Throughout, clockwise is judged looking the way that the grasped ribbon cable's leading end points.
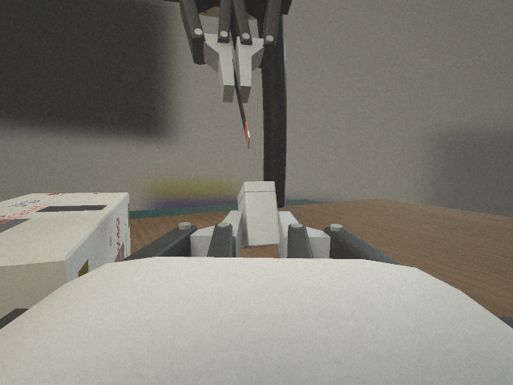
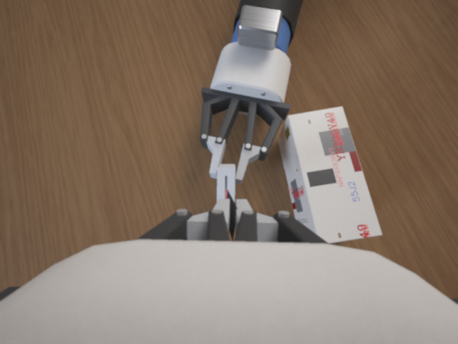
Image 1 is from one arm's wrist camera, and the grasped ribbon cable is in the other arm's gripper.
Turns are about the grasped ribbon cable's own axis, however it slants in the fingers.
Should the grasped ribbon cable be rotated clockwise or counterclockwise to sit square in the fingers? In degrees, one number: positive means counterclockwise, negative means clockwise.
7
